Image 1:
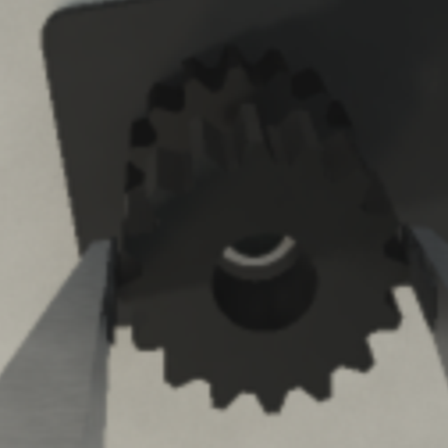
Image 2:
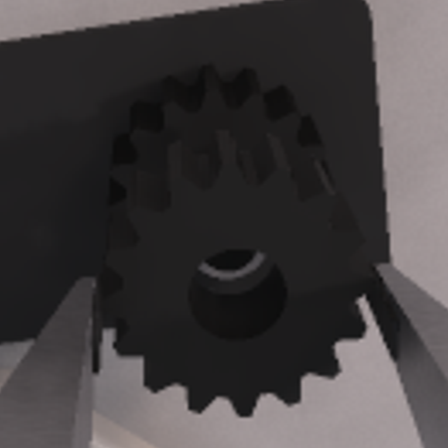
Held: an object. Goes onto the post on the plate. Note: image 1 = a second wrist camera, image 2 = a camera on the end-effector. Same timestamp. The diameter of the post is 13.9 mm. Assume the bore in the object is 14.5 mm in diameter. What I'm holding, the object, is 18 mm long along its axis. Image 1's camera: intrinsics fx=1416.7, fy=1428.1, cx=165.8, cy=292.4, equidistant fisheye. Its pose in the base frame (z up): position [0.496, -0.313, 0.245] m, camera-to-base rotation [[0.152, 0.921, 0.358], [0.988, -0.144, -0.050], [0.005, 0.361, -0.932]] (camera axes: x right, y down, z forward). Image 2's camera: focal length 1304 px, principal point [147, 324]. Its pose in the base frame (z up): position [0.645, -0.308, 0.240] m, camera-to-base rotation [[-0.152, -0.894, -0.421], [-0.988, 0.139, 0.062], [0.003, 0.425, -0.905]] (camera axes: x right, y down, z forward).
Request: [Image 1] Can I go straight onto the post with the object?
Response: Yes. It's lined up and straight, so slide it straight on.
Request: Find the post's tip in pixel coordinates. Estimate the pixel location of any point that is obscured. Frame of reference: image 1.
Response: [254, 226]
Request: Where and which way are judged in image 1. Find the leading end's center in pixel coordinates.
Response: [256, 235]
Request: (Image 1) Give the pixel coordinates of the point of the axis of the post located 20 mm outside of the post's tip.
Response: [264, 273]
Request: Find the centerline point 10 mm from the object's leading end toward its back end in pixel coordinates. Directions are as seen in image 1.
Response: [260, 260]
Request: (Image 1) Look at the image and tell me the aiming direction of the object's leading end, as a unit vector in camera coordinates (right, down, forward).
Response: [0.00, -0.39, 0.92]
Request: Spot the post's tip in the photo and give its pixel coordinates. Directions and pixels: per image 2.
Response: [228, 244]
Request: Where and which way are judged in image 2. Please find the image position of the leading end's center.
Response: [229, 252]
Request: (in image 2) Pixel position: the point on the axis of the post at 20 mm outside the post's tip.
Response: [236, 293]
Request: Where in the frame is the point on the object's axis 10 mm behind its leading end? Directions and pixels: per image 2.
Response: [233, 274]
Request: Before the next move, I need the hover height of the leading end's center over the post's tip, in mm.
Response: 4
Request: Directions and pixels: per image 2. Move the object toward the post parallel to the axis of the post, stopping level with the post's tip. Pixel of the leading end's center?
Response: [228, 243]
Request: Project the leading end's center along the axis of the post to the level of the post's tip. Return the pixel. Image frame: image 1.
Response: [254, 227]
